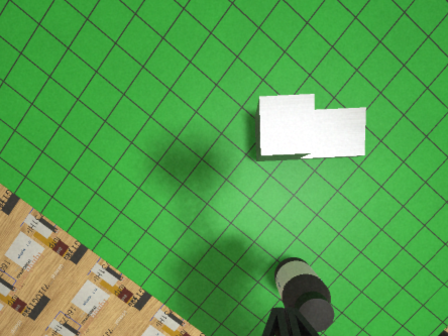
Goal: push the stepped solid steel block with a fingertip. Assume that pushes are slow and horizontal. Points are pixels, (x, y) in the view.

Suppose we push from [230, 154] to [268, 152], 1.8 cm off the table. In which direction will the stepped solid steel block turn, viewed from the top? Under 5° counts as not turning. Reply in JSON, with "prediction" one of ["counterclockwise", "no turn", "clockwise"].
{"prediction": "counterclockwise"}

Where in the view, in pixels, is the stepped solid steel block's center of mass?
[295, 133]

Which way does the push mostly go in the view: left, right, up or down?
right
